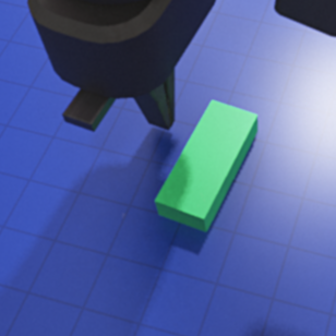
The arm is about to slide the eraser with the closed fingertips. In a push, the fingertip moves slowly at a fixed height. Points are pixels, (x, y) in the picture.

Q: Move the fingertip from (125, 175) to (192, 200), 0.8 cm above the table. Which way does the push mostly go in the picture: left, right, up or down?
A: right

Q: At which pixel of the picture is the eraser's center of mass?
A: (209, 163)

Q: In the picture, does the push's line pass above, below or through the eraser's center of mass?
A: Below it

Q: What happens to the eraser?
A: It slides, and turns counterclockwise by about 30° (seen from above).
